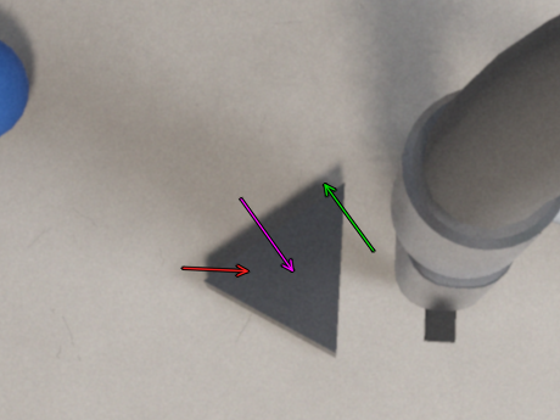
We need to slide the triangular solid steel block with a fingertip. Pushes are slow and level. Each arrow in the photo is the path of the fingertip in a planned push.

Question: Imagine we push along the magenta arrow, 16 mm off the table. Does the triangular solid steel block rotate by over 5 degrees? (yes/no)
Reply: no
